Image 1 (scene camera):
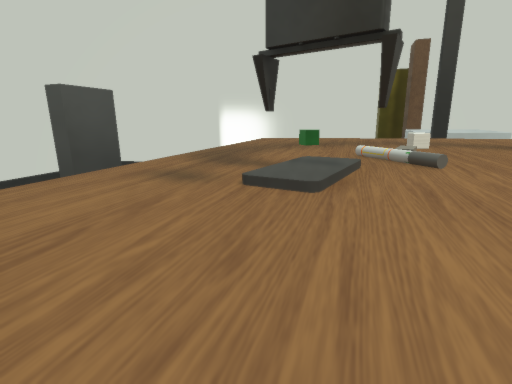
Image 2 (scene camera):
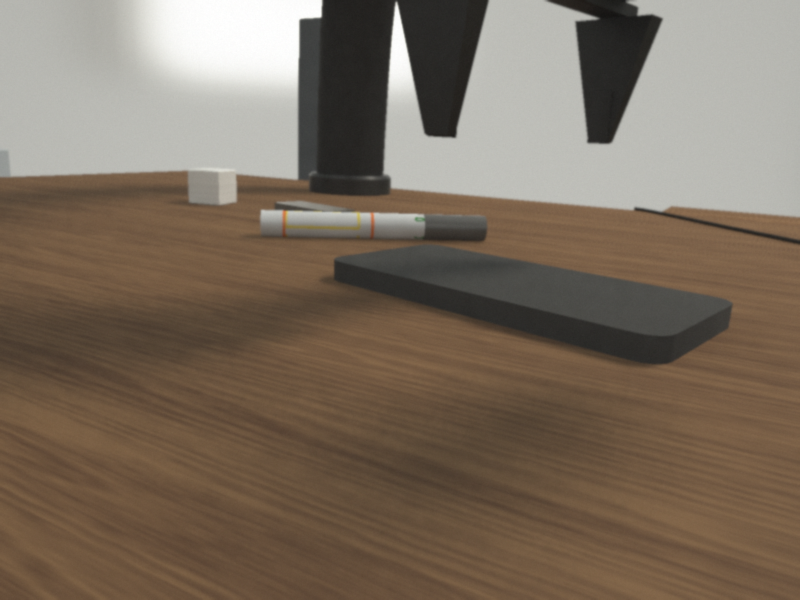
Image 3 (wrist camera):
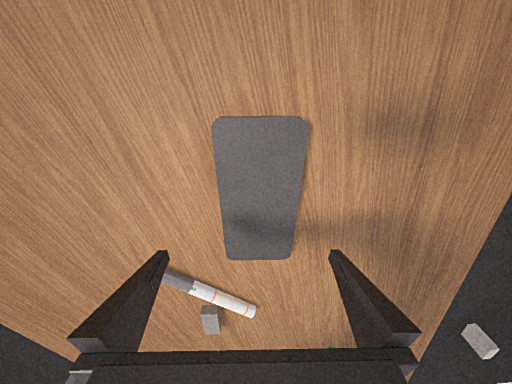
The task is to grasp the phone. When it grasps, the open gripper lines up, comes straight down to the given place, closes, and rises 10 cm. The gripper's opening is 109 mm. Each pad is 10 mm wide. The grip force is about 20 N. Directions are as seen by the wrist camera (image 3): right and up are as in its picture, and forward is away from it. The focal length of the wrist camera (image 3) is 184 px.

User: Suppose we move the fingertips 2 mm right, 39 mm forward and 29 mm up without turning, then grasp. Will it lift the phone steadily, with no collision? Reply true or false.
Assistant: false

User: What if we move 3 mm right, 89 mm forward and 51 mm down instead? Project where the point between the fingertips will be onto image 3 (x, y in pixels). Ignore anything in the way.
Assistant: (254, 272)

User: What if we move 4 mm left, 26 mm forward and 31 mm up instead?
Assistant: (245, 205)
